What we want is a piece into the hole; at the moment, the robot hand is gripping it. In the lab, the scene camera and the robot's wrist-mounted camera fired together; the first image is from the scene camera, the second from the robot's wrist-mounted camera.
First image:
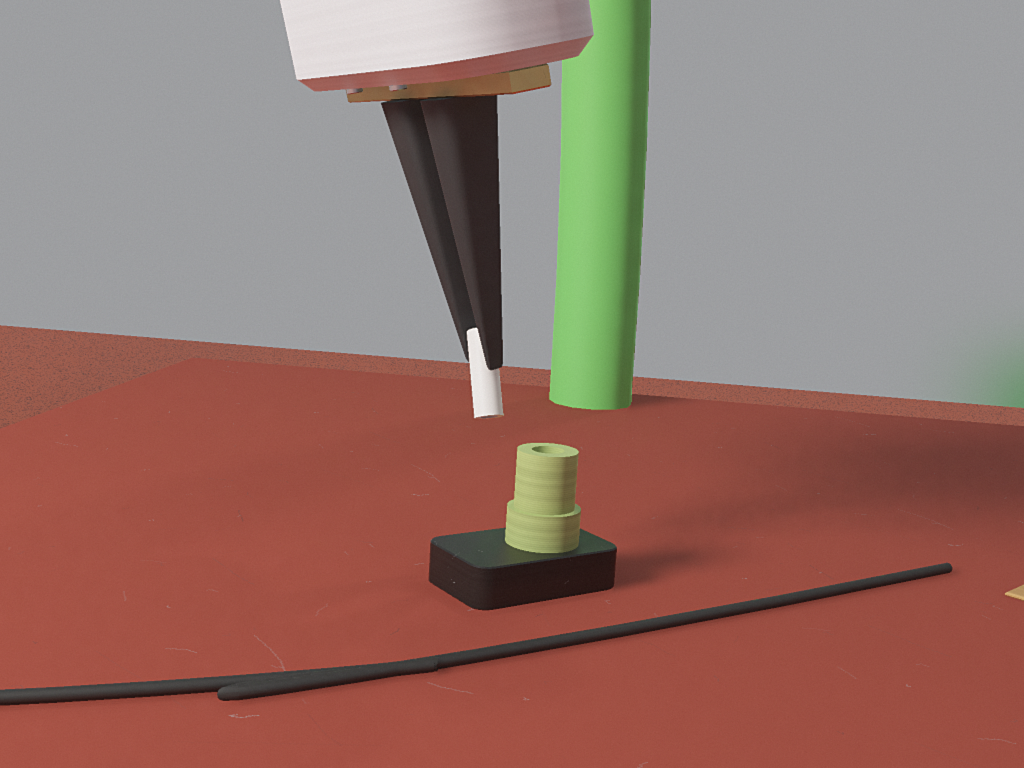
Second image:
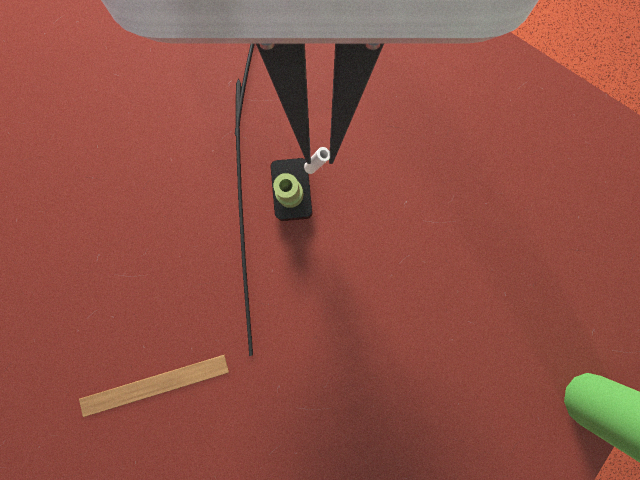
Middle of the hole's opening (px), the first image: (548, 449)
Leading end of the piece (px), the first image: (489, 416)
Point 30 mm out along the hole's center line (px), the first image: (554, 352)
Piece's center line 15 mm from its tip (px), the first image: (484, 369)
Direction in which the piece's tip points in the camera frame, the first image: [0.09, 0.98, -0.15]
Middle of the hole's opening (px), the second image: (285, 185)
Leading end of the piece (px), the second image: (310, 167)
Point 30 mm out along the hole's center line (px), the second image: (279, 172)
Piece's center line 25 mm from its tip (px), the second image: (322, 155)
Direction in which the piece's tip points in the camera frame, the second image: [-0.35, 0.05, 0.94]
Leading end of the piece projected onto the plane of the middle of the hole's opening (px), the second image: (310, 170)
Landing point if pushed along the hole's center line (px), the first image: (487, 438)
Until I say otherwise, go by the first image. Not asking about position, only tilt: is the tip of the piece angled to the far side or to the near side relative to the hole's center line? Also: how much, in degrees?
Near side, 19 deg
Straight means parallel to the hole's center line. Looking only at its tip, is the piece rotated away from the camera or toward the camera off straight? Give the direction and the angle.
Toward the camera, 19°
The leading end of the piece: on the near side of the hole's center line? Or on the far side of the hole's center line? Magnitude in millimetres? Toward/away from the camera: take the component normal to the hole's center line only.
Far side, 10.8 mm
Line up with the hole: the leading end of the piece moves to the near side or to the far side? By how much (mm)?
Near side, 10.8 mm
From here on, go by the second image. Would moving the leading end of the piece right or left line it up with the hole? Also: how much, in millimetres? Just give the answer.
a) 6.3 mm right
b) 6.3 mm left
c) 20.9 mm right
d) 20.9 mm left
d
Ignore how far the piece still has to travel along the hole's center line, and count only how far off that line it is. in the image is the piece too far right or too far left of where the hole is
too far right
